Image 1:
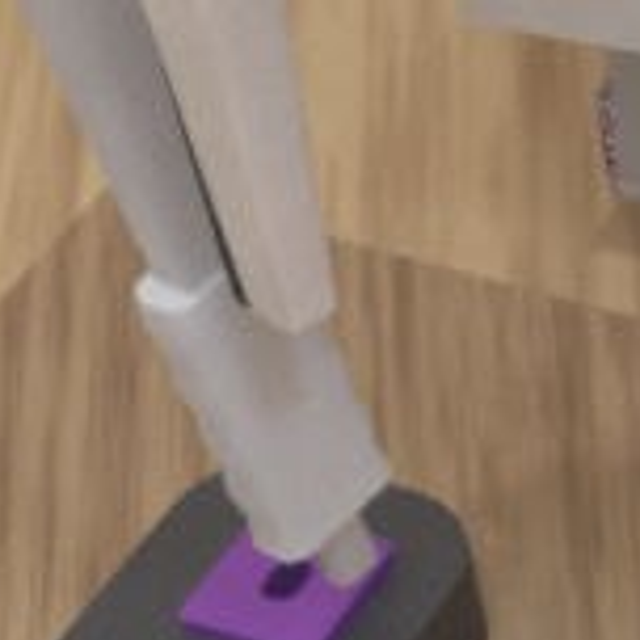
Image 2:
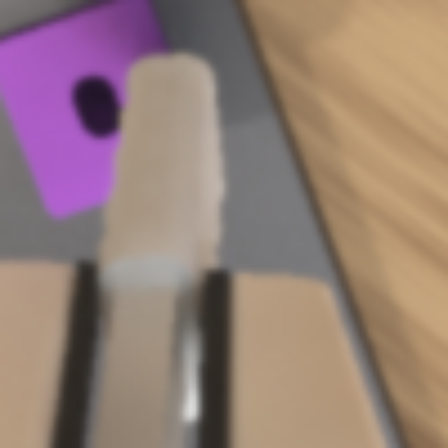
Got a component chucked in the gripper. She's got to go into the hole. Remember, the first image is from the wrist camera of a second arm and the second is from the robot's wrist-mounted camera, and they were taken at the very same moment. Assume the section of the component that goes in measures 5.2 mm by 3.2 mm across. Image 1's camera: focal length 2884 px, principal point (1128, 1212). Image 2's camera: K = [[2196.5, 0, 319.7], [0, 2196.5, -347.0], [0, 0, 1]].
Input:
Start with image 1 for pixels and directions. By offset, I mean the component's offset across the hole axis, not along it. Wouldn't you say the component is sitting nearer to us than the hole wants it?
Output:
Yes

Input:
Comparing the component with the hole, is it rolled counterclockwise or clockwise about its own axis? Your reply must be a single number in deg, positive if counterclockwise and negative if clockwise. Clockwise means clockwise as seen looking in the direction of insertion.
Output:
-15

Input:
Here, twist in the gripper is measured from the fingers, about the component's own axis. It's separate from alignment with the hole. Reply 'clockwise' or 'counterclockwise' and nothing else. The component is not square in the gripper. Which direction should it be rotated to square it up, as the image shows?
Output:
clockwise

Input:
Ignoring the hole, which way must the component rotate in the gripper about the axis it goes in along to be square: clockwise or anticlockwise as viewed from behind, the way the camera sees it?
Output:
clockwise

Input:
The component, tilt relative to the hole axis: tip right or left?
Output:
Right

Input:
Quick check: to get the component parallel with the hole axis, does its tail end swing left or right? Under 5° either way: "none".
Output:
Right

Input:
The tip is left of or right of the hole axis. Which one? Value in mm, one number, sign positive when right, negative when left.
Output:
5.7

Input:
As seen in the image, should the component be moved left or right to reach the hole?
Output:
Left

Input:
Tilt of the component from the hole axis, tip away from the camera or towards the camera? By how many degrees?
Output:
1° away

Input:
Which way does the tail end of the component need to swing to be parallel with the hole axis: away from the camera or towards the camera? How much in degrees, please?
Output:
1° away

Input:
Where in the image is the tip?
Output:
(352, 566)

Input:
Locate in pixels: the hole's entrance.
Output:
(287, 579)

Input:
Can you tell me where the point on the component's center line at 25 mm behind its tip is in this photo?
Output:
(247, 343)

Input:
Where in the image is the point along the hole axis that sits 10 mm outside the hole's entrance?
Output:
(260, 491)

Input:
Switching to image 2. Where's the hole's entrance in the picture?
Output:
(97, 106)

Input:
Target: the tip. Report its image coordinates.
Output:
(180, 88)

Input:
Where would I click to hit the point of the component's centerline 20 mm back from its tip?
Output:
(165, 226)

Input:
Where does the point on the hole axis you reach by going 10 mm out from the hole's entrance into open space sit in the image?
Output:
(93, 156)

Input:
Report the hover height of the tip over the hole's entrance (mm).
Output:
3.5

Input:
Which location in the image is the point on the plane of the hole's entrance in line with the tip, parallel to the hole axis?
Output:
(180, 72)

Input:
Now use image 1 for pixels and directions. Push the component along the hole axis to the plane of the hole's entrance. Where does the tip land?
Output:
(360, 596)

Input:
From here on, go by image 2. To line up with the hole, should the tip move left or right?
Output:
Left

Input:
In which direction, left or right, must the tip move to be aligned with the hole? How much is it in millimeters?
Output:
6.4 mm left
